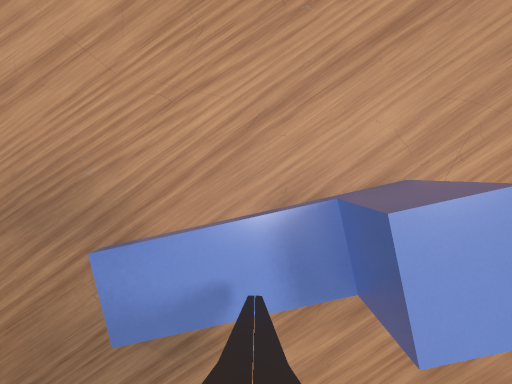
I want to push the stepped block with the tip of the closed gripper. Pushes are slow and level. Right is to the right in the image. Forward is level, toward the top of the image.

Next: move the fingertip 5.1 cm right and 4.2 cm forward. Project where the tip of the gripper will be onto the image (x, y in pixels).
[409, 182]

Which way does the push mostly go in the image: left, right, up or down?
right

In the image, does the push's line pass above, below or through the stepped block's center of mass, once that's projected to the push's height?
Above it

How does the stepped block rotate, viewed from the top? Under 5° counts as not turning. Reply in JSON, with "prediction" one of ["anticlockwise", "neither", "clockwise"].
{"prediction": "clockwise"}
